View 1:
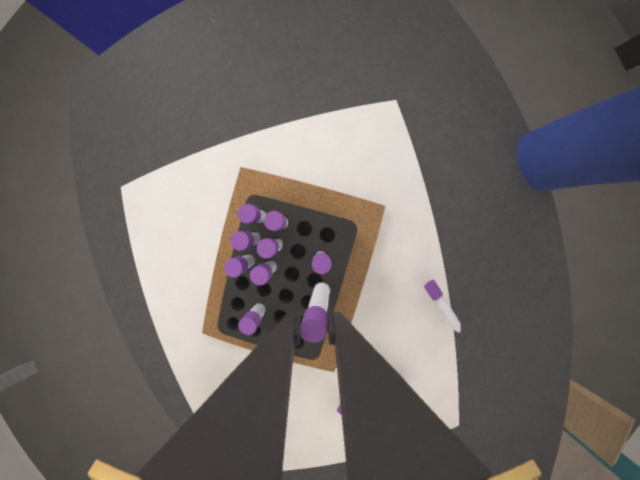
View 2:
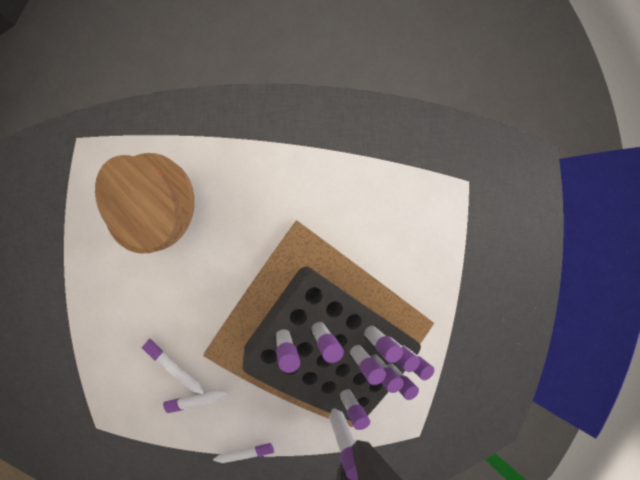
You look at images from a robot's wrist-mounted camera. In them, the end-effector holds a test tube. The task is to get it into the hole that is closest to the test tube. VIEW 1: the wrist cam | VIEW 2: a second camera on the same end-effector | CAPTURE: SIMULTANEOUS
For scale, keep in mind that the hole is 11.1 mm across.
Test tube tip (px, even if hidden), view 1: x=322, y=285
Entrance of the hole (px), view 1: x=314, y=280
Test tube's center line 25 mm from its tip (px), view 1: x=319, y=300
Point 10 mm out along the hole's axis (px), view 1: x=314, y=283
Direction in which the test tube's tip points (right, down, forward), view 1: [0.10, -0.16, 0.98]
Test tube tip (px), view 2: x=333, y=410
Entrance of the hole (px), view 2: x=328, y=387
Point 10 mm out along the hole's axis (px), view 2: x=332, y=395
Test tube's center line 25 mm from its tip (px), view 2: x=342, y=431
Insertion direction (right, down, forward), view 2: [-0.20, -0.06, 0.98]
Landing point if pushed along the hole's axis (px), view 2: x=326, y=393
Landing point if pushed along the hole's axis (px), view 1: x=322, y=280

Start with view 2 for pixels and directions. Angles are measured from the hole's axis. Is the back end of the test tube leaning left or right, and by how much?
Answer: Left, 2°

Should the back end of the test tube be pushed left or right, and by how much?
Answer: Right, 2°

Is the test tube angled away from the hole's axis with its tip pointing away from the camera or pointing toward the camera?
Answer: Away

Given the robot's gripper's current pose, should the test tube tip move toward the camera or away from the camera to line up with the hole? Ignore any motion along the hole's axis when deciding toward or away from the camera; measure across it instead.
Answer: Toward

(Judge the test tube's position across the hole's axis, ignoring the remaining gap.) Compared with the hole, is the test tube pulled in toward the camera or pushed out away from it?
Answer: Pushed out

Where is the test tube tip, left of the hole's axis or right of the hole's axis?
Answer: Left

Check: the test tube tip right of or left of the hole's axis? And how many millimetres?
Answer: 3 mm left
